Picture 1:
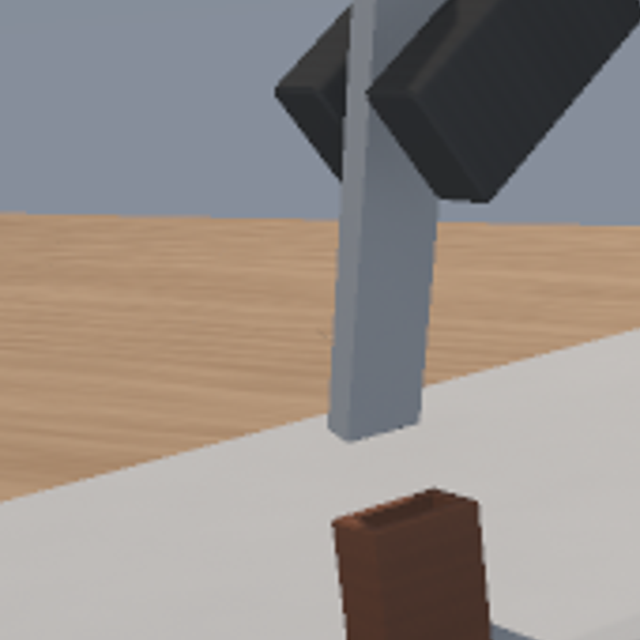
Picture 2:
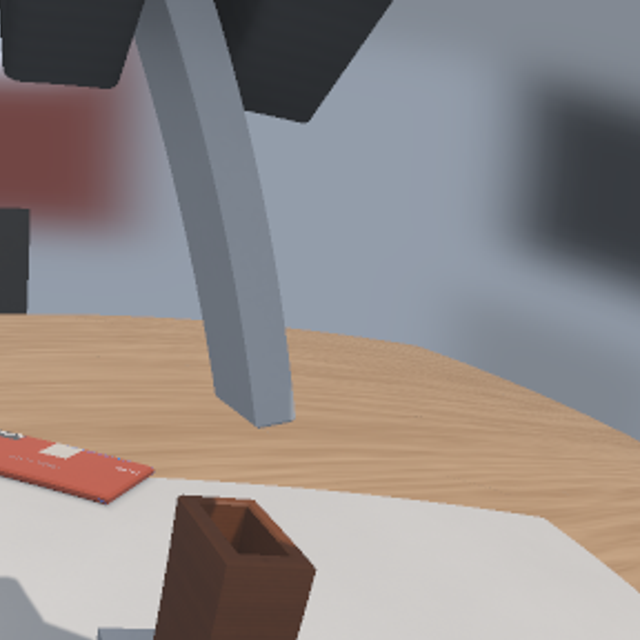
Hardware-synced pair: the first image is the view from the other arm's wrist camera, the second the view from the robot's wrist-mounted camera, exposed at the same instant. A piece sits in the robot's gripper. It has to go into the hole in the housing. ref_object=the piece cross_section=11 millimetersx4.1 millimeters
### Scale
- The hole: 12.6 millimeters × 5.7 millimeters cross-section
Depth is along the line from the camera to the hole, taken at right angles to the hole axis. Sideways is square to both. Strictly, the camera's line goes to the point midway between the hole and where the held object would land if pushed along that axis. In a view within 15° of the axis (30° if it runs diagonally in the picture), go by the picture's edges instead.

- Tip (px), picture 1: [373, 427]
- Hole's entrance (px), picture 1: [405, 508]
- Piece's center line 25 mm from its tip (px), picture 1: [387, 237]
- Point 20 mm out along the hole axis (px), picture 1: [387, 353]
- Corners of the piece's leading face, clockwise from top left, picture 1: [327, 430], [399, 411], [419, 425], [346, 445]
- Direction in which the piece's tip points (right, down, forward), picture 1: [-0.12, 0.83, 0.54]
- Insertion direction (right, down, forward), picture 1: [0.08, 0.93, 0.35]
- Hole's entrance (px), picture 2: [243, 526]
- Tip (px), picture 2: [253, 409]
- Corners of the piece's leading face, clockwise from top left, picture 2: [215, 398], [251, 391], [295, 422], [256, 430]
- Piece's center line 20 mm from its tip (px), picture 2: [220, 207]
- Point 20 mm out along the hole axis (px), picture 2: [276, 329]
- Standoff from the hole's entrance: 11 mm
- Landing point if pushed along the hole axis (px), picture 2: [235, 514]
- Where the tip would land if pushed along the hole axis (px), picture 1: [384, 514]
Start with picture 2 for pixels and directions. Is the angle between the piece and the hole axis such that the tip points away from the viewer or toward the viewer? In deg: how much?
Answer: 8° away
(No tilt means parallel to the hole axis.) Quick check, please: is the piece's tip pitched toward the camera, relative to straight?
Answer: No
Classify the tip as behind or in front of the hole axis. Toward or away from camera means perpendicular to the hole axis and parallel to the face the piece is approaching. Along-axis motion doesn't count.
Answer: Behind
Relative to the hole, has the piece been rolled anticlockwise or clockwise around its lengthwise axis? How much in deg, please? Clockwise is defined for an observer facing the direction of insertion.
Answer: 1° anticlockwise
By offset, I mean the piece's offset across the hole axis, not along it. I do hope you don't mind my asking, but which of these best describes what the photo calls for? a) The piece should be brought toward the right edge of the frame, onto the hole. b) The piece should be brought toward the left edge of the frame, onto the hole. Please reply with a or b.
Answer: a
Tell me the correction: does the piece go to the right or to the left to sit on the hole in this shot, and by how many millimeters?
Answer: To the right, 1 millimeter
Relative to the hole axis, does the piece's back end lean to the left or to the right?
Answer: Left
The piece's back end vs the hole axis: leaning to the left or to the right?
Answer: Left
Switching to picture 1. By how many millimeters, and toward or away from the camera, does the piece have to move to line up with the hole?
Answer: 1 mm away from the camera.
